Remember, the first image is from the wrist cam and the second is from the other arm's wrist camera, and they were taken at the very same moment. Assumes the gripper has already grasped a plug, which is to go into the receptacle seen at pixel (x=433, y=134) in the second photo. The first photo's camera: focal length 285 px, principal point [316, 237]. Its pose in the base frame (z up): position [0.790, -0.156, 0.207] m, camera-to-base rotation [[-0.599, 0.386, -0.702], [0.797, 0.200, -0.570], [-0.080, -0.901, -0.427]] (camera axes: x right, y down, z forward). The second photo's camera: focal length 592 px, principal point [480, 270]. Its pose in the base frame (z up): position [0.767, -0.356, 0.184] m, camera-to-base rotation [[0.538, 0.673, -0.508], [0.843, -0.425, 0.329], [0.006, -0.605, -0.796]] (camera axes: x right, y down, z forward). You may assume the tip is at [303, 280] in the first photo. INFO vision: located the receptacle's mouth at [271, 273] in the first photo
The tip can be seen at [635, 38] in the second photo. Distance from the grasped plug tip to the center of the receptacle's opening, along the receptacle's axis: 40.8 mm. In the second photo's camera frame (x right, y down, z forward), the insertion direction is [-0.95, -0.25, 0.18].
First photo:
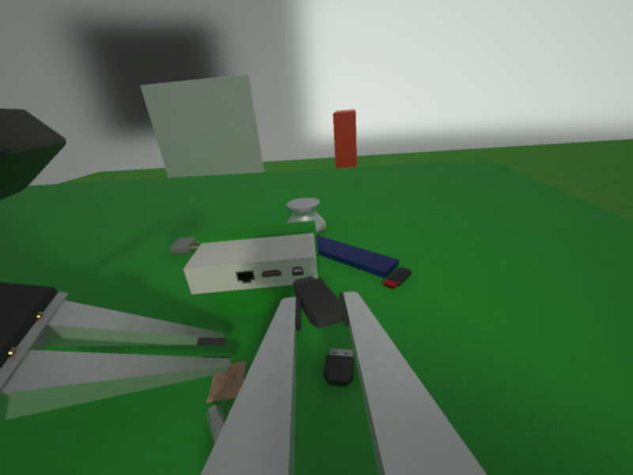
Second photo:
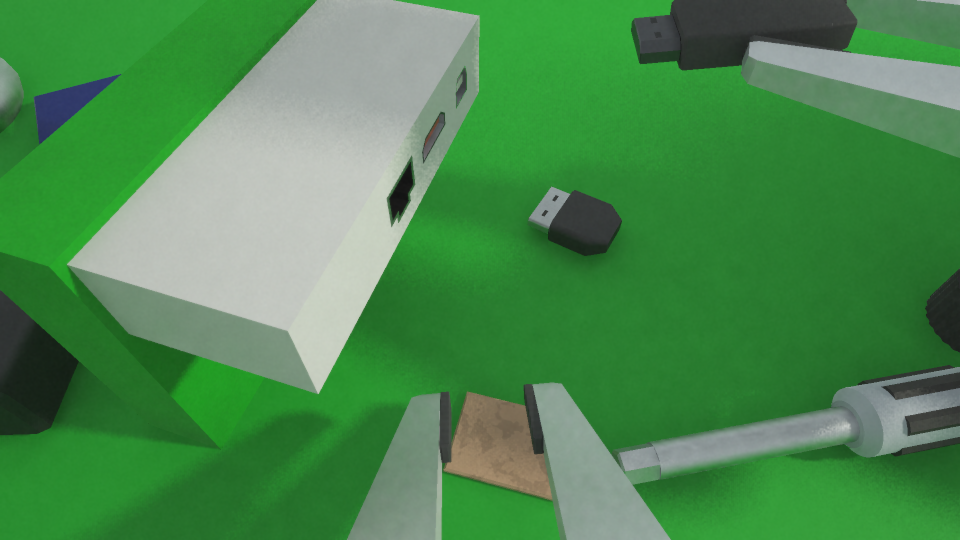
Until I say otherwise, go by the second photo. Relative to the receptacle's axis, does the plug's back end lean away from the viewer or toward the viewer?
Away

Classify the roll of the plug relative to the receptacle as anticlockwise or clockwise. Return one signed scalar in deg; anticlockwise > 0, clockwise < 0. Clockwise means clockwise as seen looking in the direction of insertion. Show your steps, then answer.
Across its tip, its midline runs from [634, 47] to [636, 29]
Matched to the receptacle, that would run from [634, 47] to [636, 29]
So it's rolled about 0°
=> 0

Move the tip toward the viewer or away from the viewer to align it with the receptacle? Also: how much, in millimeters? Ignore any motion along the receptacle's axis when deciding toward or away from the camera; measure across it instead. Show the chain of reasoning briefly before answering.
The second photo: tip at [635, 38], receptacle at [433, 134]
The first photo: tip at [303, 280], receptacle at [271, 273]
Let g be the gap along the axis, d the offset away from the second photo's camera, and s the offset downward in the second photo
s ≈ -30.0 mm
In the second photo it looks 41.3 mm out along the axis: 0.95 g + 0.3 d + 0.03 s = 41.3
In the first photo it looks 20.2 mm across the axis (right is positive): 0.95 d - 0.33 s = 20.2
Solving: g = 41.0 mm, d = 10.8 mm
=> 10.8 mm toward

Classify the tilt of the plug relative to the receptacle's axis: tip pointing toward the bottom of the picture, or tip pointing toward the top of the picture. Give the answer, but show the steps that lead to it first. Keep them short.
Tip at [635, 38]
30 mm back along its center line: [771, 26]
If it were straight, that would be at [770, 62]
The difference has a component of 39.4 px toward the top of the picture
At about 4.92 px/mm, that's 39.4 / 4.92 = 8.0 mm
Its back end leans asin(8.0 / 30) = 15° that way, so its tip points toward the bottom of the picture
=> Down

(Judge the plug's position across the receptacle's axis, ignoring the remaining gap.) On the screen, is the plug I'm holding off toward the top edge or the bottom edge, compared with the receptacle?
top

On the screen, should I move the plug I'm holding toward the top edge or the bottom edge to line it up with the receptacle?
bottom
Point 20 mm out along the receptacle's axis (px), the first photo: [268, 288]
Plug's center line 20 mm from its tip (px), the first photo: [313, 295]
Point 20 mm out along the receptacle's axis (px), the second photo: [513, 151]
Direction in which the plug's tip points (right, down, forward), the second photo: [-0.99, 0.05, 0.10]
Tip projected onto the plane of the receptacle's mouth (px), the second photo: [468, 8]
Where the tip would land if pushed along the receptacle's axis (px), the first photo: [303, 250]

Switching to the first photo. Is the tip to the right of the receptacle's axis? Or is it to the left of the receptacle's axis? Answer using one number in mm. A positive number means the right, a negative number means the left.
22.4
